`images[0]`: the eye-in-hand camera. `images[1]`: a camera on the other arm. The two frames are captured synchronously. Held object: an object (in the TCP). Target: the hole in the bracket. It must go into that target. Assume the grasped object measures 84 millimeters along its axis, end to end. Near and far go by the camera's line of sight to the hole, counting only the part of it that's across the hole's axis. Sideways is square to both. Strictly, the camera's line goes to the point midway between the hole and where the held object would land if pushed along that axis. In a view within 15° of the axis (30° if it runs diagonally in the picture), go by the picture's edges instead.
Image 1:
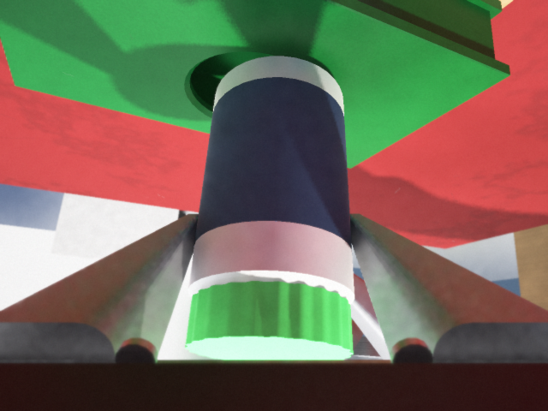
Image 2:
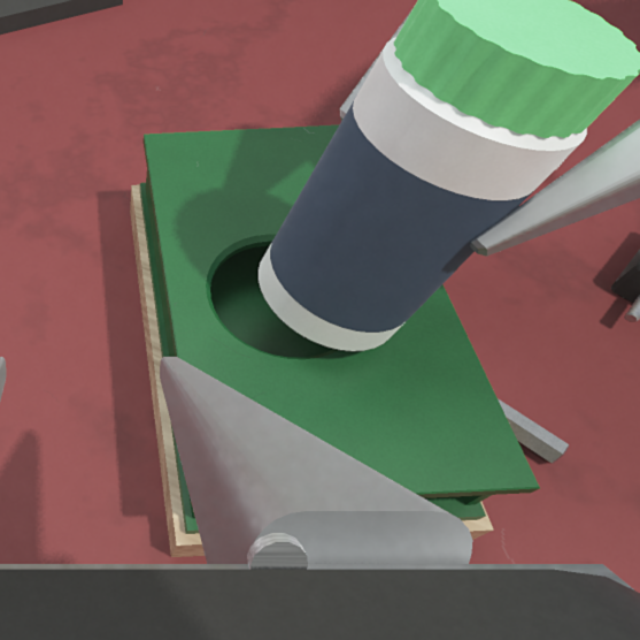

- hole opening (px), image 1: [254, 97]
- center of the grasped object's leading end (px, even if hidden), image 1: [279, 102]
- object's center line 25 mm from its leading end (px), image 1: [276, 161]
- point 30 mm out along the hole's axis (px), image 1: [247, 172]
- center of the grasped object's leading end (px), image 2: [324, 296]
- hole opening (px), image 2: [284, 292]
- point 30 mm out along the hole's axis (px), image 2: [313, 226]
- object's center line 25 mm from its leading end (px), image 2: [368, 237]
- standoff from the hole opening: 5.3 mm
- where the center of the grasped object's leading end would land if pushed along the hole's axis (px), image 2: [318, 306]
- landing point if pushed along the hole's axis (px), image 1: [280, 89]
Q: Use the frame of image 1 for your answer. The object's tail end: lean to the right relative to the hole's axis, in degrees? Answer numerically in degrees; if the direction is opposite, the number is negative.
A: +1
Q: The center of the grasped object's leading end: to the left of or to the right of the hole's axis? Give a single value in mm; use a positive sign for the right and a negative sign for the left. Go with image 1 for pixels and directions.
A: +9.1
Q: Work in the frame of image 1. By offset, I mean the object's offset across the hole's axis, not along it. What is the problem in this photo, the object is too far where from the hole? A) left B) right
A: B
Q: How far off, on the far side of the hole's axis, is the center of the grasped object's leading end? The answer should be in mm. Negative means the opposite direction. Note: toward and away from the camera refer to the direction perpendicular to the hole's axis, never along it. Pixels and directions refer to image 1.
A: -6.7
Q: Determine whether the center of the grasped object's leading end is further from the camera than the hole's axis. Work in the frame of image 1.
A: no
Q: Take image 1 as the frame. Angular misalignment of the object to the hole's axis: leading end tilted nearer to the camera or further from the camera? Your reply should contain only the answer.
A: further
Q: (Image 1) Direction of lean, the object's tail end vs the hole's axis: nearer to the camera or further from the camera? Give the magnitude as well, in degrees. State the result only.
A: 11 deg nearer
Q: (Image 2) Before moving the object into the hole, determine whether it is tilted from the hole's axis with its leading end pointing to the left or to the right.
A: left
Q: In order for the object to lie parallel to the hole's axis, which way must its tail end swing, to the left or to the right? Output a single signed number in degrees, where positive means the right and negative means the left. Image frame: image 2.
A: -7
